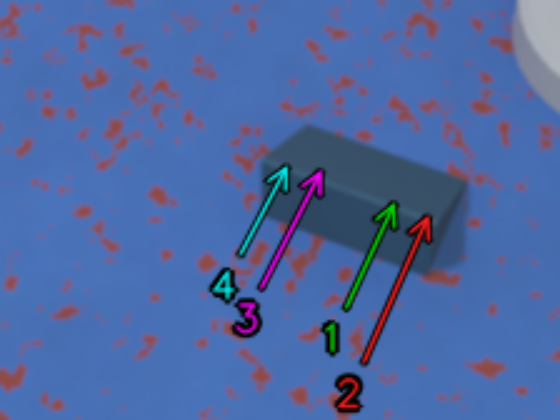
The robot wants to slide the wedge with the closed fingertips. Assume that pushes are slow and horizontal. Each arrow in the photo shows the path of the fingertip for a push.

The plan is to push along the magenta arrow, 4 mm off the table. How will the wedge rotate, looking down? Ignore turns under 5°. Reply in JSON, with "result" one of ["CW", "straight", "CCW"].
{"result": "CW"}
